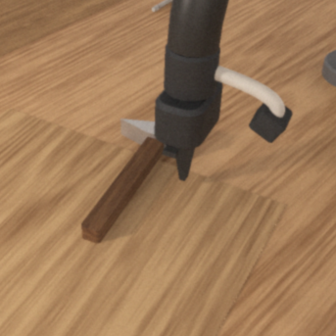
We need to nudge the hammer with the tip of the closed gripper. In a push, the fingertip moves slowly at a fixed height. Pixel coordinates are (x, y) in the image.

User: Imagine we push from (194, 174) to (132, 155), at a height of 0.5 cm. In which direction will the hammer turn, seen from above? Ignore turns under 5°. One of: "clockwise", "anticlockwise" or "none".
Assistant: clockwise
